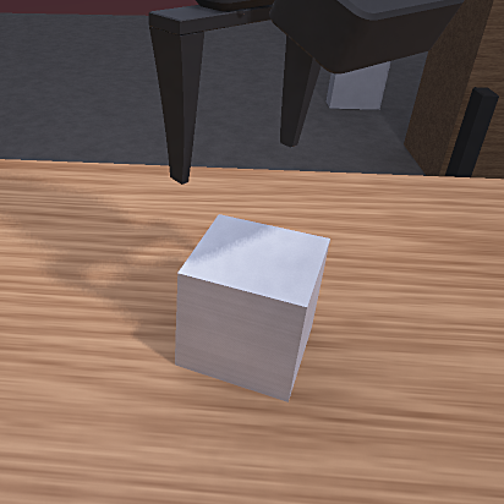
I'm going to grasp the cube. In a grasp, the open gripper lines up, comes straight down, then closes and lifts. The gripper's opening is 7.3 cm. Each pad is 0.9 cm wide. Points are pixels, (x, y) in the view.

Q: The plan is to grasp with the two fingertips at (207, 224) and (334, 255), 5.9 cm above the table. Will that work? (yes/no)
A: yes
